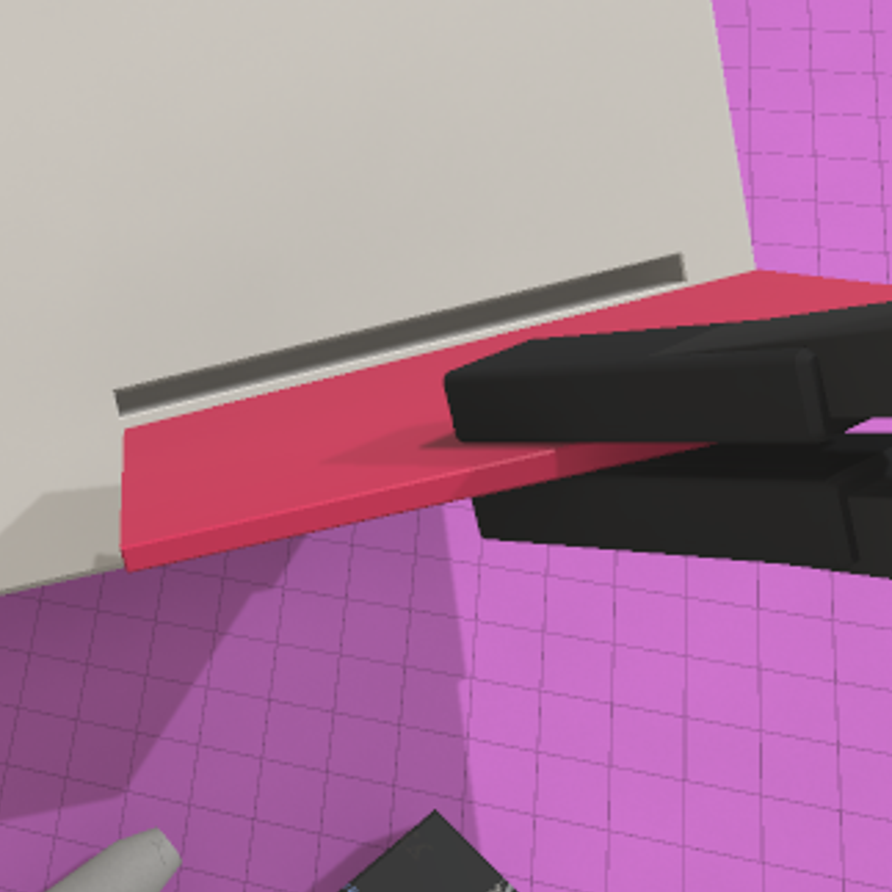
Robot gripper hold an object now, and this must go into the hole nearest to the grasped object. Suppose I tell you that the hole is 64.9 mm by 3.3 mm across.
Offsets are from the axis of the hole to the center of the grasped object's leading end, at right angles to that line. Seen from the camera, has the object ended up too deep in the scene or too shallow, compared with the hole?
Too shallow

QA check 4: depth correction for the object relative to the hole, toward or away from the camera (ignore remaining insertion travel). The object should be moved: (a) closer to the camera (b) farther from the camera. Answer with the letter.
b

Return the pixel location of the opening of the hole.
x=392, y=338

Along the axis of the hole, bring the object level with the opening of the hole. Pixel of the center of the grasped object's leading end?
x=379, y=355

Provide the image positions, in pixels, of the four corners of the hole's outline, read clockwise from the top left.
x=113, y=391, x=680, y=254, x=685, y=282, x=119, y=417

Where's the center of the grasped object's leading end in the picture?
x=421, y=363

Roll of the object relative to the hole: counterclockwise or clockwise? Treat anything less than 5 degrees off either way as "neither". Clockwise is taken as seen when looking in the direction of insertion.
neither

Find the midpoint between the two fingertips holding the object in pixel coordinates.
x=505, y=438

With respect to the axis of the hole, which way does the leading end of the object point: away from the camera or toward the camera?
away

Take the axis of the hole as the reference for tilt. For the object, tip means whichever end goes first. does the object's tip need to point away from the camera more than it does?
no

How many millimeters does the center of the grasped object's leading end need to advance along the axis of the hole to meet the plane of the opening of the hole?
12.9 mm

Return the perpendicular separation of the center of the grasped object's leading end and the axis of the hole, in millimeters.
2.4 mm
